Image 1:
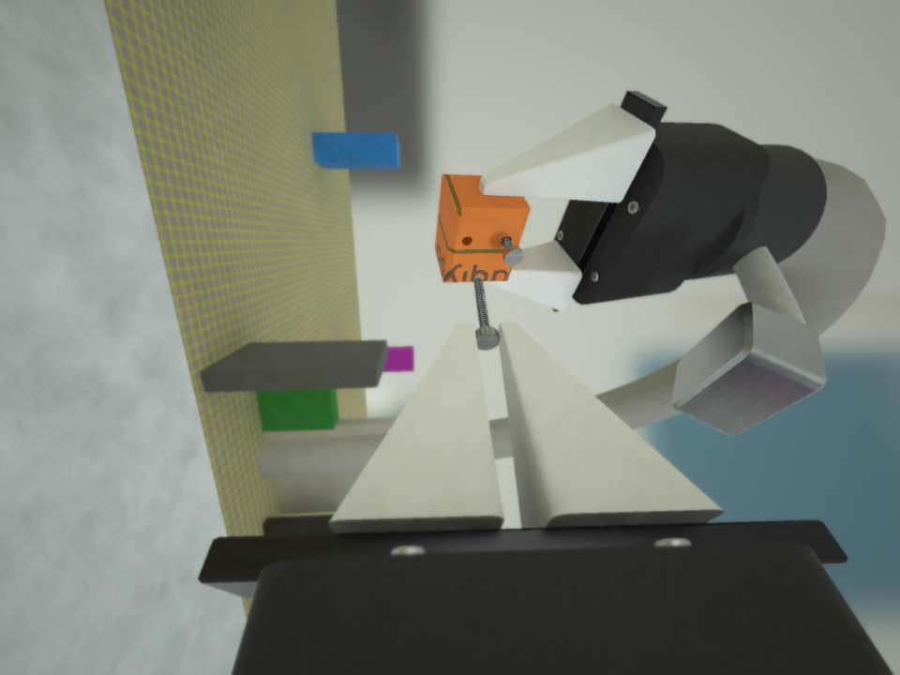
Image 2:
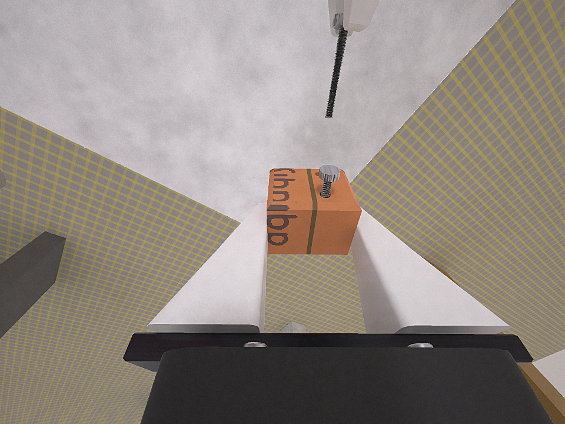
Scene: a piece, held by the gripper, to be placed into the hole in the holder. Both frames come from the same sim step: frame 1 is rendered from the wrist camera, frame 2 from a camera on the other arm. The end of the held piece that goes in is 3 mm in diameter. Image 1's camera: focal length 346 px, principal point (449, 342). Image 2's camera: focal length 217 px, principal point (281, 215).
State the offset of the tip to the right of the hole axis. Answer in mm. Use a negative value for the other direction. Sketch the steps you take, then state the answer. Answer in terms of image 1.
Tip at (478, 280), hole at (467, 241)
Gap along the axis ≈ 22.2 mm
Pushed straight in, it lands at (464, 240)
Its miss has a component of 2.2 px left
Scale that way ≈ 2.75 px/mm
Offset = 2.2 / 2.75 = 0.8 mm
Answer: -0.8
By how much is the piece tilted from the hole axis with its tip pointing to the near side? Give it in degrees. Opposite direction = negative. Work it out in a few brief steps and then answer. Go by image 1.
If it were straight, the piece would be seen about 44° from end-on
It's seen about 37° from end-on
Its back end leans 44 - 37 = 7° to the near side, so its tip points to the far side
Answer: -7
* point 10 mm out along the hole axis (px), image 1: (473, 258)
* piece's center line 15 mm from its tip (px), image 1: (482, 311)
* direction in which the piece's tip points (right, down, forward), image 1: [-0.03, -0.73, 0.68]
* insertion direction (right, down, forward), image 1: [-0.18, -0.77, 0.61]
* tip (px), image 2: (328, 117)
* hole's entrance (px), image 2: (319, 173)
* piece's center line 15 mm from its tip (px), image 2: (337, 67)
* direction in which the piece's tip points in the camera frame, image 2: [-0.08, 0.85, 0.52]
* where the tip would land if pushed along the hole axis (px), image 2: (320, 172)
